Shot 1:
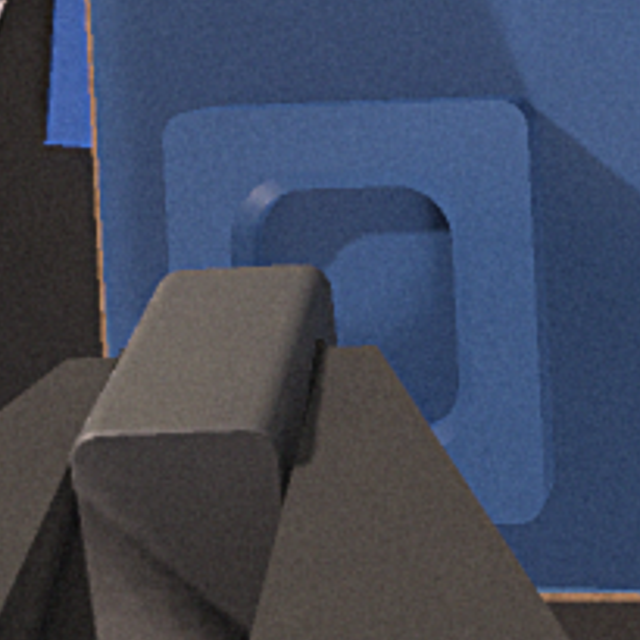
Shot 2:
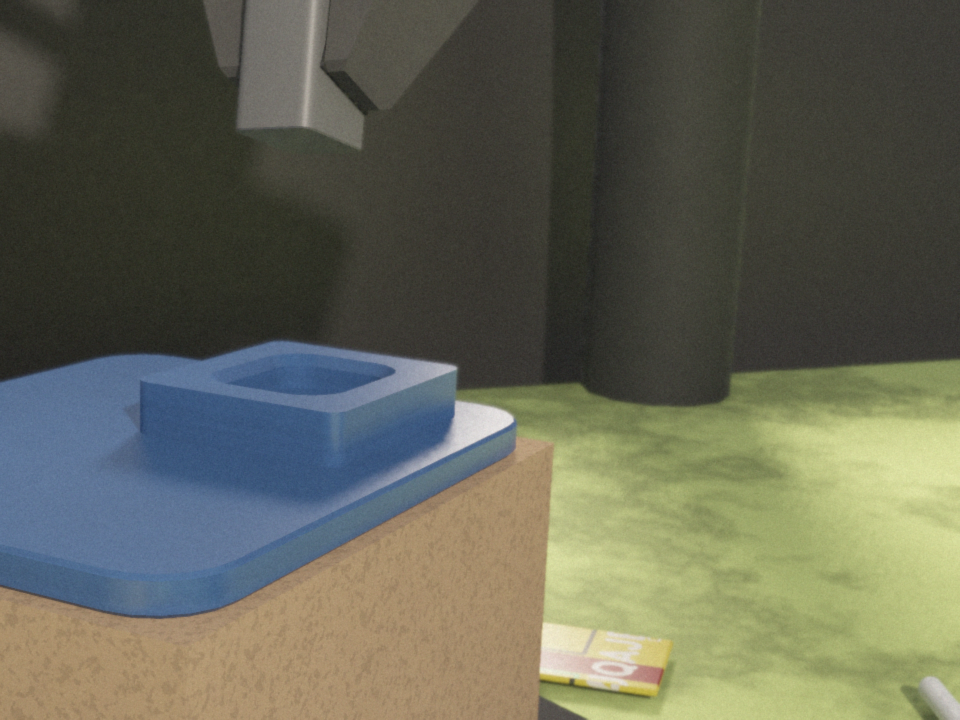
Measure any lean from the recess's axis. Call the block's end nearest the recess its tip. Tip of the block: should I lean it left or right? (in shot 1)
Right.
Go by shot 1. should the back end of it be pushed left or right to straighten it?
left
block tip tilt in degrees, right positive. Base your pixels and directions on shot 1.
-6.1
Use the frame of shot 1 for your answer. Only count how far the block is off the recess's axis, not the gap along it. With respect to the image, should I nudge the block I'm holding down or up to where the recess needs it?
down
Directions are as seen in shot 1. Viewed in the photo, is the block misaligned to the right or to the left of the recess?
Right
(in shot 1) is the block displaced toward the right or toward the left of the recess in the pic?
toward the right
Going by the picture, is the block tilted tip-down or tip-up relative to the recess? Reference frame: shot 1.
tip-up
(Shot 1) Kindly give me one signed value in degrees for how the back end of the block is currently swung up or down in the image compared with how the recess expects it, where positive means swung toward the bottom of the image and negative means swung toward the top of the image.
+13.9°
